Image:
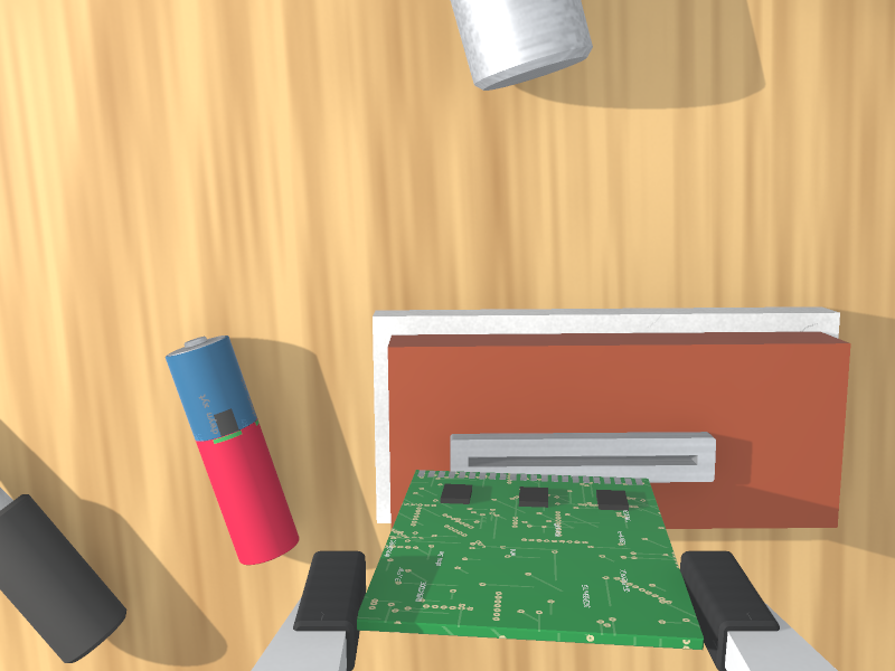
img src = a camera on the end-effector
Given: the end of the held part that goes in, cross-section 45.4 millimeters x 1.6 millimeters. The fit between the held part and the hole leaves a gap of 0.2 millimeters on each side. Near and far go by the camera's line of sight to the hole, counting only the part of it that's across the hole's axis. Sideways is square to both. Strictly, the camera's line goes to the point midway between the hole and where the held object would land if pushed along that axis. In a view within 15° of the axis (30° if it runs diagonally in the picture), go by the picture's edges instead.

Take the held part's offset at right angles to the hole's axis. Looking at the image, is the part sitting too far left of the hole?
Yes

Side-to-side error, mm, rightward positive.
-10.9 mm

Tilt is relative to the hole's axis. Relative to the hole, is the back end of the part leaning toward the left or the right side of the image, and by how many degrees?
Toward the left side, 6 degrees

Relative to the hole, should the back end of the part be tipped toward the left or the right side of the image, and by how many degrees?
Toward the right side, 6 degrees

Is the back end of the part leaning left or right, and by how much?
Left, 6°
